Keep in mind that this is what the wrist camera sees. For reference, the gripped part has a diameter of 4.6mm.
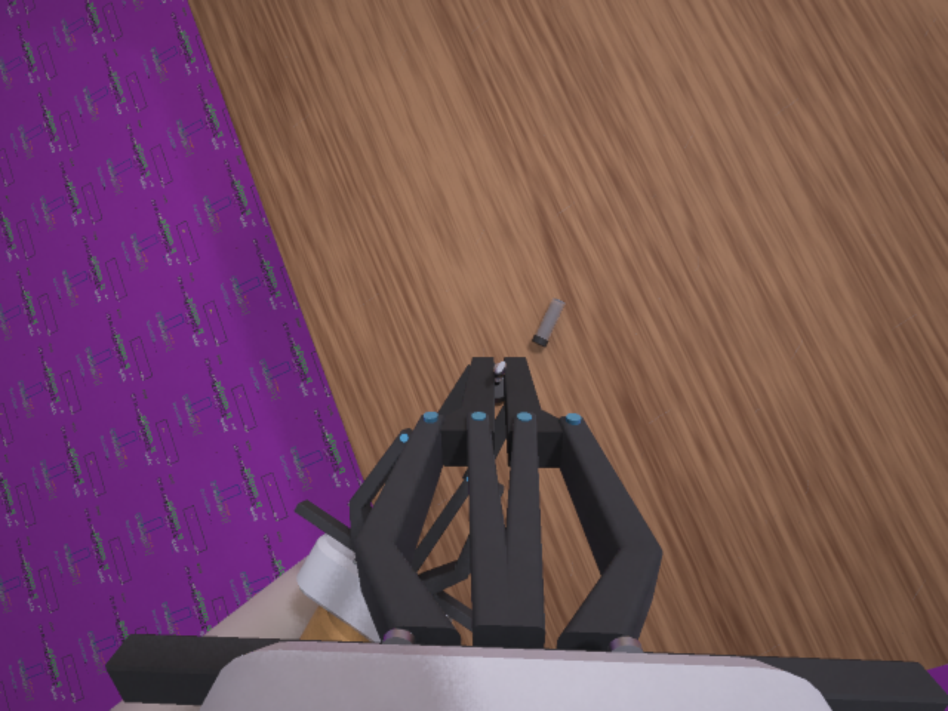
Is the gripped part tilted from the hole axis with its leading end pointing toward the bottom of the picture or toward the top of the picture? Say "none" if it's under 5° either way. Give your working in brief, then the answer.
Leading end at (497, 377)
50 mm back along its center line: (499, 370)
If it were straight, that would be at (502, 351)
The difference has a component of 18.7 px toward the bottom of the picture
At about 2.45 px/mm, that's 18.7 / 2.45 = 7.6 mm
Its tail end leans asin(7.6 / 50) = 9° that way, so its leading end points toward the top of the picture
Answer: Up

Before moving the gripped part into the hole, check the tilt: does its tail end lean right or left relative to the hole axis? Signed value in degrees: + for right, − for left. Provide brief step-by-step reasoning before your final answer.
Leading end at (497, 377)
50 mm back along its center line: (499, 370)
If it were straight, that would be at (502, 351)
The difference has a component of 3.0 px left
At about 2.53 px/mm, that's 3.0 / 2.53 = 1.2 mm
Its tail end leans asin(1.2 / 50) = 1° that way, so its leading end points right
Answer: -1
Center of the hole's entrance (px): (495, 380)
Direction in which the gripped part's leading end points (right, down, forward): [0.04, 0.11, 0.99]
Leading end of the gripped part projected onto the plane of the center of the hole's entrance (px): (496, 383)
